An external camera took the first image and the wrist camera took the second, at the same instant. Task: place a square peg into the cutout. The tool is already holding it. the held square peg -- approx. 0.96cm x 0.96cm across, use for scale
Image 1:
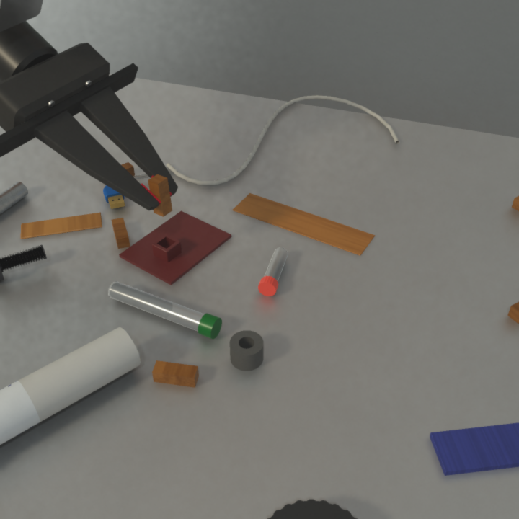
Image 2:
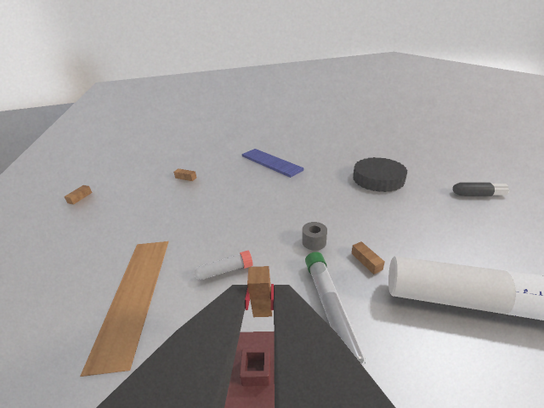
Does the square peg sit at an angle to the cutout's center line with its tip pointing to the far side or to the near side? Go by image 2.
Far side
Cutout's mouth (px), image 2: [254, 361]
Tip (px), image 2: [262, 308]
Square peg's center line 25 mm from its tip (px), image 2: [258, 277]
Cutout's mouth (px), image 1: [166, 242]
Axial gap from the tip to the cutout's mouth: 36 mm
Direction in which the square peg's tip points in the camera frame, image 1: [0.05, 0.79, 0.61]
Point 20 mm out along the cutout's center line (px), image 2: [251, 341]
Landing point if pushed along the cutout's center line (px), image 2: [267, 347]
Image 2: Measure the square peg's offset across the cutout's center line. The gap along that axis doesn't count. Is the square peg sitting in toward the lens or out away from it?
out
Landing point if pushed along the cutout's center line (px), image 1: [167, 250]
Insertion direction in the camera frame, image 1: [0.00, 0.76, 0.65]
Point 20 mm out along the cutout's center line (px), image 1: [163, 221]
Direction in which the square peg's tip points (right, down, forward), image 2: [0.06, 0.79, 0.61]
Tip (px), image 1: [163, 211]
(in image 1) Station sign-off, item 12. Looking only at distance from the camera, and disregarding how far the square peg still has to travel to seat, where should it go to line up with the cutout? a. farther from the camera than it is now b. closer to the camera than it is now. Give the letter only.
a
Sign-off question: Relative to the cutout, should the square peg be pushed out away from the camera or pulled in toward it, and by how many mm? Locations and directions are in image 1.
Out away from the camera, 10 mm
